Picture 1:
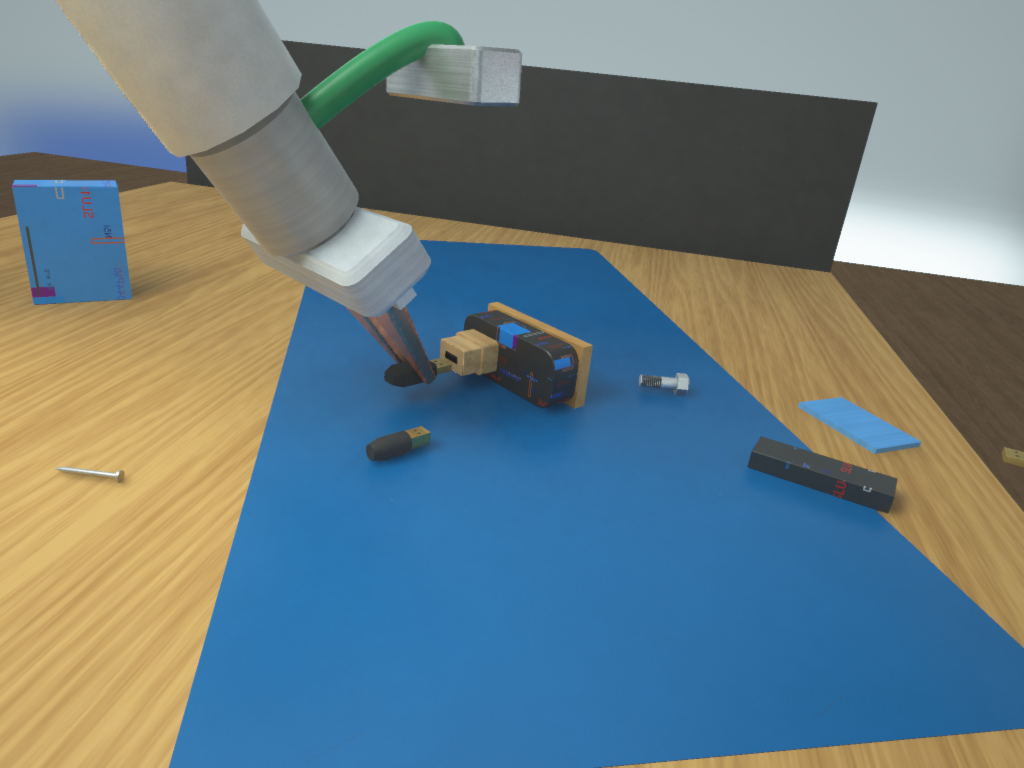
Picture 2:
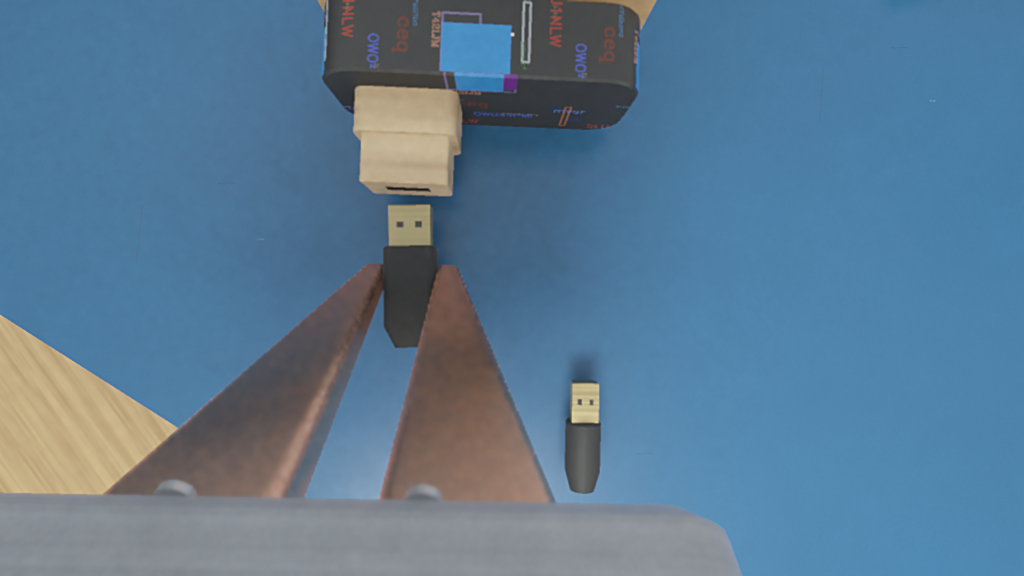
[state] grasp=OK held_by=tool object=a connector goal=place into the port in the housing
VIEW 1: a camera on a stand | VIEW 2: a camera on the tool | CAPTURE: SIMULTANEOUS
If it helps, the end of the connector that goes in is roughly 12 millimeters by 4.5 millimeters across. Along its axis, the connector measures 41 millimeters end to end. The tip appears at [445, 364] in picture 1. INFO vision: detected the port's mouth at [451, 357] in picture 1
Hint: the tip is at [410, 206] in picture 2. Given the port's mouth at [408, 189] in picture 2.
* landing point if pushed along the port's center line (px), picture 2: [411, 192]
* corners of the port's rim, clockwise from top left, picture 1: [445, 350], [457, 357], [457, 364], [445, 357]
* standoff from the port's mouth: 4 mm
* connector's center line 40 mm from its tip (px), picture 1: [389, 377]
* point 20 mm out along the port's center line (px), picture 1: [423, 363]
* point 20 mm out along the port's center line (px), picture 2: [405, 259]
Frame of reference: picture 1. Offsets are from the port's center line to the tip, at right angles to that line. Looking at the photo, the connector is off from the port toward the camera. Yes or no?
No
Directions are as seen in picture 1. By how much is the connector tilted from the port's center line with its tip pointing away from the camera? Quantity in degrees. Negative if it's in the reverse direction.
+3
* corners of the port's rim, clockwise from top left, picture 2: [384, 186], [429, 188], [431, 191], [388, 190]
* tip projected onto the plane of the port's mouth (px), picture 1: [451, 363]
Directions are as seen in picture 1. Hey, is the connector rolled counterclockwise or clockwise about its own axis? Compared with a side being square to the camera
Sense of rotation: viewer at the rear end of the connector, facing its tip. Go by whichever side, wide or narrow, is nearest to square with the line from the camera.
clockwise
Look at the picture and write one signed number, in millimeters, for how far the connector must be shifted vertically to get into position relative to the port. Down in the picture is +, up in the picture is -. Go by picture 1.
-3 mm
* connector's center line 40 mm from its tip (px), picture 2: [412, 344]
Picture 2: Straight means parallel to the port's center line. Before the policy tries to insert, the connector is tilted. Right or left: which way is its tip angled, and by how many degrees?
Left, 3 degrees
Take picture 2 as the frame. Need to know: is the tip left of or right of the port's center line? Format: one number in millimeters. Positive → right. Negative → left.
+1
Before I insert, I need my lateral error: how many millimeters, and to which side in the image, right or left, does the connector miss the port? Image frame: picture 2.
1 mm, right
